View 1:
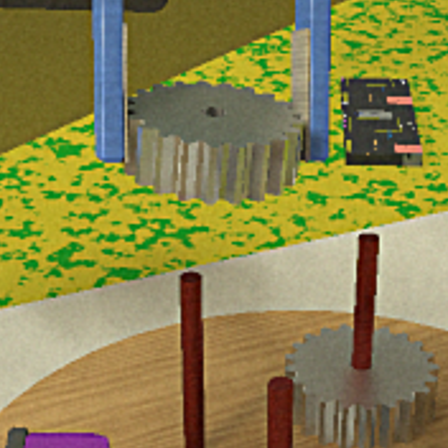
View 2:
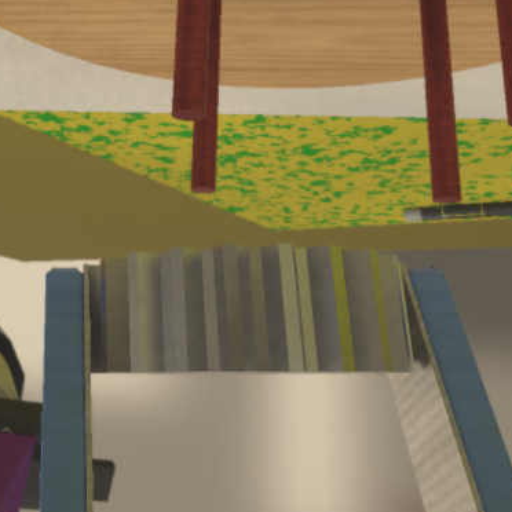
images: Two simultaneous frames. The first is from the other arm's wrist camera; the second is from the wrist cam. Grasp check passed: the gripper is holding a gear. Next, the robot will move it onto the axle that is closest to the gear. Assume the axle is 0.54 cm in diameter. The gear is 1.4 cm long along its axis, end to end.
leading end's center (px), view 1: [209, 166]
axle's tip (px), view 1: [190, 277]
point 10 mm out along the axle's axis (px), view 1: [189, 239]
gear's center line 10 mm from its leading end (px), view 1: [213, 126]
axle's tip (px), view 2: [188, 115]
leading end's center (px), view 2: [237, 268]
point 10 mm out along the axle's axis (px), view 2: [186, 177]
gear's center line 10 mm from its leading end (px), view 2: [242, 344]
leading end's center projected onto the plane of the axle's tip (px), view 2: [240, 102]
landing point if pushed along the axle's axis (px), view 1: [210, 258]
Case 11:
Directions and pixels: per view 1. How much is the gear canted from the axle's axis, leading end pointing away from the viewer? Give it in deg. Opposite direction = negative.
-1.1
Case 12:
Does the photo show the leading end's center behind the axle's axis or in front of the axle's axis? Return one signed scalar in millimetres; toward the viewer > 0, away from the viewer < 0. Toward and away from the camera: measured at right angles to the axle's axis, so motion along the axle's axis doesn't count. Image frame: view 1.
-9.1
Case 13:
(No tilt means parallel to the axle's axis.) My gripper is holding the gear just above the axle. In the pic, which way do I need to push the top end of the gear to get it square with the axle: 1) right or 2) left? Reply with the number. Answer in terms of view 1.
2
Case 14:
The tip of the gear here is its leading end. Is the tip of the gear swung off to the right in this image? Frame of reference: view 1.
No.
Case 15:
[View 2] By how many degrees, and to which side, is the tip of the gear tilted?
5.2° to the left
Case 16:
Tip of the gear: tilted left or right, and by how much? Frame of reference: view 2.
Left by 5.2°
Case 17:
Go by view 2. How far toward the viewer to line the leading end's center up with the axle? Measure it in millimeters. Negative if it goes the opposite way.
-6.8
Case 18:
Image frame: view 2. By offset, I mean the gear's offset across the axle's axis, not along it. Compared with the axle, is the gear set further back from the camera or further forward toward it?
Further forward
